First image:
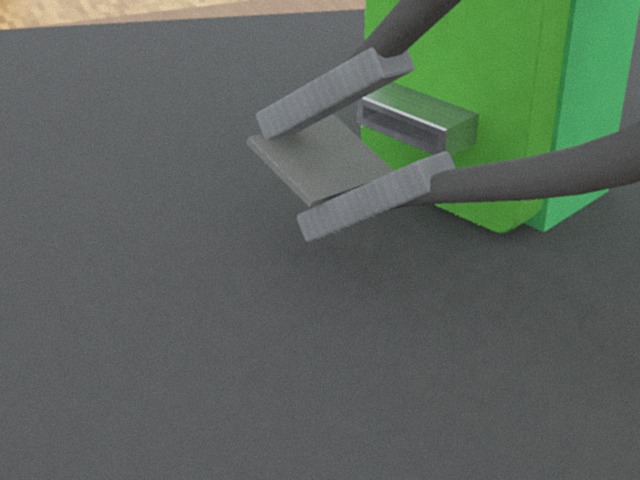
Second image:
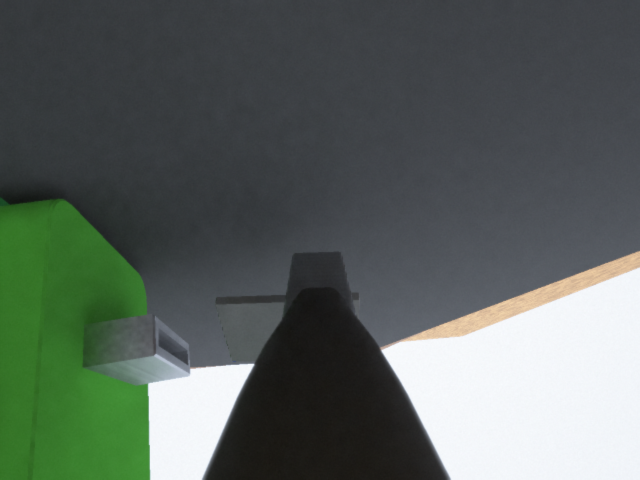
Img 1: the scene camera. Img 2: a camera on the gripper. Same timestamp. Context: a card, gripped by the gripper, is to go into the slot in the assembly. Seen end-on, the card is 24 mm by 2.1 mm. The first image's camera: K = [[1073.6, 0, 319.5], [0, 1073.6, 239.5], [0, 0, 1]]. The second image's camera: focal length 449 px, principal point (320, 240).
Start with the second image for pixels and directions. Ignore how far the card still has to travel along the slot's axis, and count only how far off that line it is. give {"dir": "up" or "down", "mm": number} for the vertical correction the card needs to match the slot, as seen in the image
{"dir": "down", "mm": 2.0}
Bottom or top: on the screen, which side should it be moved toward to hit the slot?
bottom
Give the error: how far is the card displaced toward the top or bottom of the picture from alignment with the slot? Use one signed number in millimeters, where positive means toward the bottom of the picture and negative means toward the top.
-2.0 mm
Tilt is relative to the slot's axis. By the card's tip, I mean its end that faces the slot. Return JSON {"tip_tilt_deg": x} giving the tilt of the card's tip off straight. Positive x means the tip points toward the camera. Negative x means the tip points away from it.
{"tip_tilt_deg": -4}
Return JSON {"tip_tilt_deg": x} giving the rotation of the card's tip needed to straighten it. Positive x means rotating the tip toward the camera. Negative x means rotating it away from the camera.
{"tip_tilt_deg": 4}
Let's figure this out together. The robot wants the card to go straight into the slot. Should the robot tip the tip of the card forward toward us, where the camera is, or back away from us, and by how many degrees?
Forward toward us, 4 degrees.
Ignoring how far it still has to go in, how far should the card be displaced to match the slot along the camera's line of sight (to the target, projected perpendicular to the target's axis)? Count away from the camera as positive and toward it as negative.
-2.9 mm
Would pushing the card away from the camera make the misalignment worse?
Yes
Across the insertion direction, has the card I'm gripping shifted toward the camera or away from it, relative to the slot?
It has shifted away from the camera.
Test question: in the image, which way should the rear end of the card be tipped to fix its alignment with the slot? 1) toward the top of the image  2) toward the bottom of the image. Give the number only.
1
